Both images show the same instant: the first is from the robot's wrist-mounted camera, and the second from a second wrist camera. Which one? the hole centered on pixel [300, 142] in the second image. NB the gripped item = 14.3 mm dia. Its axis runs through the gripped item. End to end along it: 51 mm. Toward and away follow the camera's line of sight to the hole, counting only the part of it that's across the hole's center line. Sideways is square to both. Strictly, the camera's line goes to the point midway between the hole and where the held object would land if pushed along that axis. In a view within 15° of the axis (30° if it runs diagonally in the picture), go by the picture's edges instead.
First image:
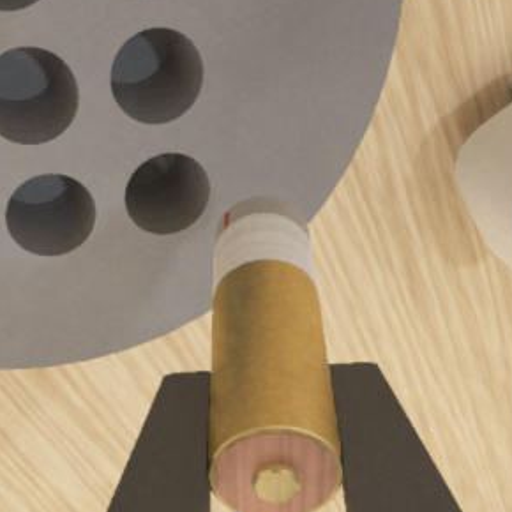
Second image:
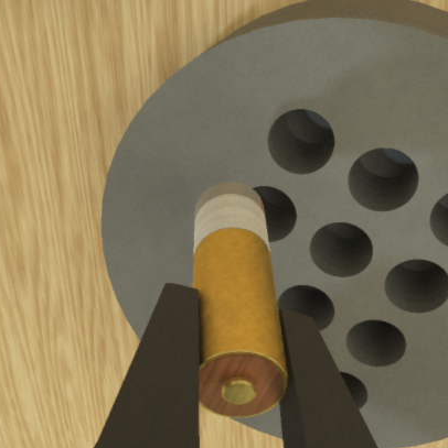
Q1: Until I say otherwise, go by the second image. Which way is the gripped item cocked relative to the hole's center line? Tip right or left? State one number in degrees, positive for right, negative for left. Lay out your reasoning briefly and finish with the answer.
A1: Tip at [229, 211]
50 mm back along its center line: [238, 387]
If it were straight, that would be at [136, 353]
The difference has a component of 105.4 px right
At about 6.9 px/mm, that's 105.4 / 6.9 = 15.3 mm
Its back end leans asin(15.3 / 50) = 18° that way, so its tip points left
So: -18
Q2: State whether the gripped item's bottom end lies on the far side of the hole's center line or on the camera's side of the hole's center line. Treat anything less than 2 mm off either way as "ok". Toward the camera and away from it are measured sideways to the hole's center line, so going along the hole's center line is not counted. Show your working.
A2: The second image: tip at [229, 211], hole at [300, 142]
The first image: tip at [261, 238], hole at [167, 194]
Let g be the gap along the axis, d the offset away from the second image's camera, and s the offset to the right in the second image
s ≈ -5.7 mm
In the second image it looks 18.8 mm out along the axis: 0.35 g + 0.93 d + 0.05 s = 18.8
In the first image it looks 12.8 mm out along the axis: 0.47 g - 0.76 d - 0.44 s = 12.8
Solving: g = 34.2 mm, d = 7.6 mm
So: far side
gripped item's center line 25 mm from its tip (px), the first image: [267, 336]
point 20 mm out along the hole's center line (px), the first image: [197, 244]
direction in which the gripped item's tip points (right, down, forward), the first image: [0.03, -0.62, 0.78]
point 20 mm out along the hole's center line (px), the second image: [284, 172]
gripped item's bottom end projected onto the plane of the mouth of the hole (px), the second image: [265, 156]
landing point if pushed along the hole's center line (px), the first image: [199, 153]
